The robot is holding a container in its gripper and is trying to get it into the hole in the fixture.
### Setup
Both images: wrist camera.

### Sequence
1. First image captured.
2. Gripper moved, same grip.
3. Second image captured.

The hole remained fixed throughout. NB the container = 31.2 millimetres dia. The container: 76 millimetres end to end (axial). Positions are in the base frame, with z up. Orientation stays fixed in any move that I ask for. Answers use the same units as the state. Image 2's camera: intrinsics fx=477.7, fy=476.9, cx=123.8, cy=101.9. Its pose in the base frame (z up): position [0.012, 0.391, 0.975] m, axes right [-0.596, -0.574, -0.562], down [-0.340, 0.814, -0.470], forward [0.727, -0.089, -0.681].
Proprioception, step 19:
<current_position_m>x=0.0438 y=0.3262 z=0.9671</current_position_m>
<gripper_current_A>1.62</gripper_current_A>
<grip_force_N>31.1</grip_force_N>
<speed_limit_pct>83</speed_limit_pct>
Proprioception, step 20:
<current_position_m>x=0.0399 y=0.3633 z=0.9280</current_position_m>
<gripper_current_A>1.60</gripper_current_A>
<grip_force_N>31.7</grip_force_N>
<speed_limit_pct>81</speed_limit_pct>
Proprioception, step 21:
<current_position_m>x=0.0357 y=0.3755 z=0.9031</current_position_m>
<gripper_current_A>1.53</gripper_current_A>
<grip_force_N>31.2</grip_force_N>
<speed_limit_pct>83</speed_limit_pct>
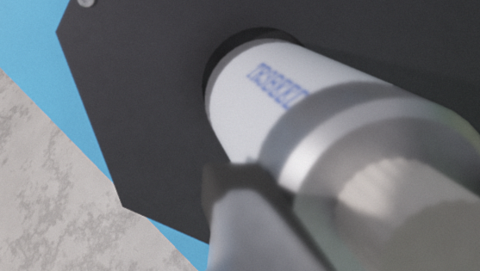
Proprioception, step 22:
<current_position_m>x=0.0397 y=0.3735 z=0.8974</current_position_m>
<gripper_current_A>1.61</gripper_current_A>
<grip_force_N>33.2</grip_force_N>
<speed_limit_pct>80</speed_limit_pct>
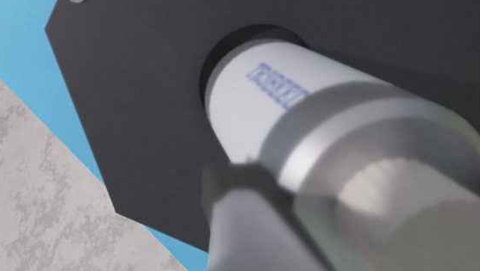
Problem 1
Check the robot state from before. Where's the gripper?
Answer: x=0.0397 y=0.3735 z=0.8974
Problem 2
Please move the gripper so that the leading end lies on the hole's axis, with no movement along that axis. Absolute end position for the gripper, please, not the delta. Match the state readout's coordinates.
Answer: x=0.0399 y=0.3717 z=0.8987
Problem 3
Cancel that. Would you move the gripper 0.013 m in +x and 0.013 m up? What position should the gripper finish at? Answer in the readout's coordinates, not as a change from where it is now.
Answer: x=0.0527 y=0.3735 z=0.9104
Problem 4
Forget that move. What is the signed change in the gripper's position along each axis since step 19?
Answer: x=-0.0041 y=0.0473 z=-0.0697
